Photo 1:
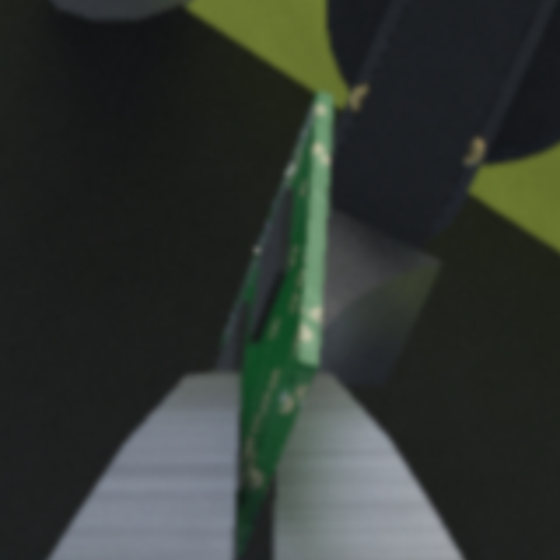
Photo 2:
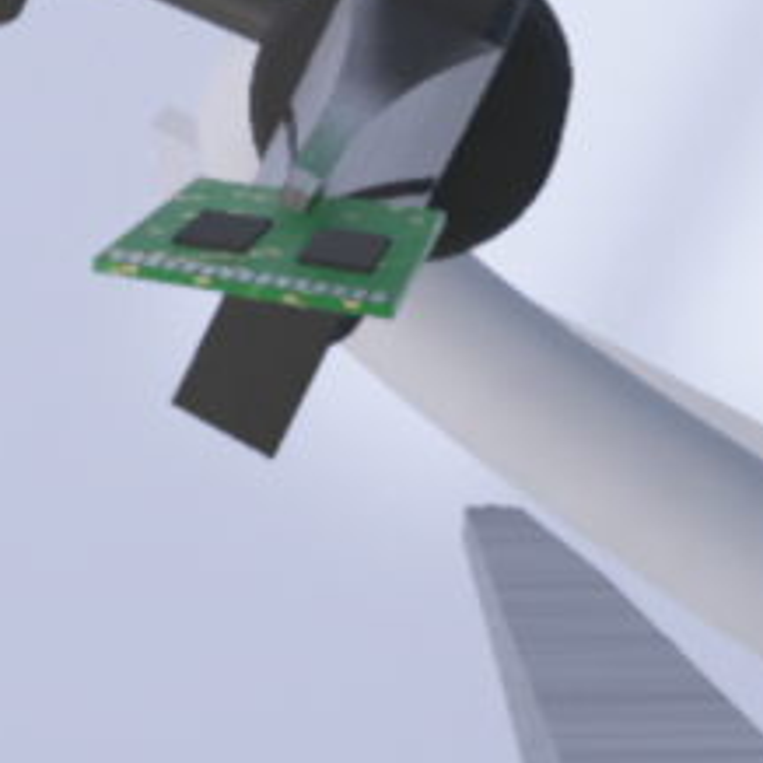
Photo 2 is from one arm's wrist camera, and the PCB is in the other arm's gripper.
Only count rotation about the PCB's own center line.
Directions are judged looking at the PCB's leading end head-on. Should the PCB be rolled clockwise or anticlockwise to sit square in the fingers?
Clockwise
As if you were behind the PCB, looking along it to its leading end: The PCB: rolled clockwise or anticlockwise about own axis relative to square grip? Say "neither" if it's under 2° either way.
Clockwise
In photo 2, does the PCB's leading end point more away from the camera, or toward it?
Toward
